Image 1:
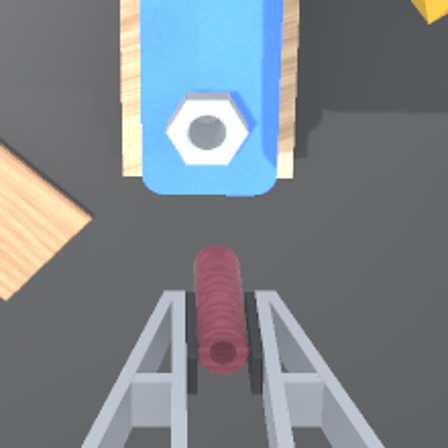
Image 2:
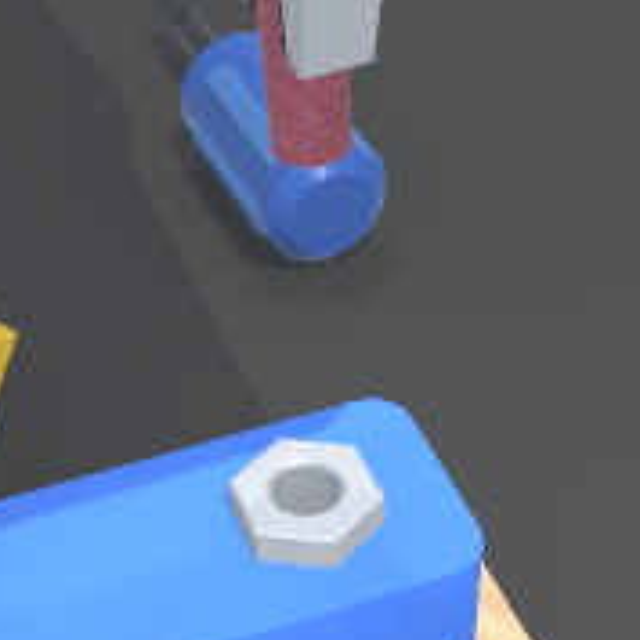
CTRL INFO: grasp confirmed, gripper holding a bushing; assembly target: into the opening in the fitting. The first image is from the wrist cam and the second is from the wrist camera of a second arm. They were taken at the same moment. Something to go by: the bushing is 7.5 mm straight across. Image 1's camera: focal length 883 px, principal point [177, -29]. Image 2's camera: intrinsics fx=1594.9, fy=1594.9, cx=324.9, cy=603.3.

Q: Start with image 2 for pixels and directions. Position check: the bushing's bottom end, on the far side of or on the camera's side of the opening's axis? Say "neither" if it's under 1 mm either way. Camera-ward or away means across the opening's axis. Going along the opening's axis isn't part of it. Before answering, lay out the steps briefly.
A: Image 2: tip at [311, 144], opening at [306, 486]
Image 1: tip at [216, 264], opening at [207, 134]
Let g be the gap along the axis, d the offset away from image 2's camera, and s the offset to the right in image 2
s ≈ 1.7 mm
In image 2 it looks 31.3 mm out along the axis: 0.7 g + 0.71 d = 31.3
In image 1 it looks 0.8 mm across the axis (right is positive): 0.93 d - 0.37 s = 0.8
Solving: g = 43.2 mm, d = 1.5 mm
Final answer: far side
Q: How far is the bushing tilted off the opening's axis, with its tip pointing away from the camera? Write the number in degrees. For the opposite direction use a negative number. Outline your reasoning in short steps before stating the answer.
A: If it were straight, the bushing would be seen about 56° from end-on
It's seen about 57° from end-on
Its back end leans 57 - 56 = 1° away from the camera, so its tip points towards the camera
Final answer: -1
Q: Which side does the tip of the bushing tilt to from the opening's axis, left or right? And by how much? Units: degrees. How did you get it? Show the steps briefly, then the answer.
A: Tip at [311, 144]
10 mm back along its center line: [303, 44]
If it were straight, that would be at [308, 44]
The difference has a component of 4.9 px left
At about 11.49 px/mm, that's 4.9 / 11.49 = 0.4 mm
Its back end leans asin(0.4 / 10) = 2° that way, so its tip points right
Final answer: right, 2 degrees
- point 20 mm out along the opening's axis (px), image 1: [209, 182]
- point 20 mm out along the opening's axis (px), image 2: [300, 349]
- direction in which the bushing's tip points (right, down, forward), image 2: [0.06, 0.65, 0.76]
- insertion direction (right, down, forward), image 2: [0.02, 0.65, 0.76]
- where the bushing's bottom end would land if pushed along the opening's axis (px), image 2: [321, 476]
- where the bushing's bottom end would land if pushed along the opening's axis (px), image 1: [211, 143]
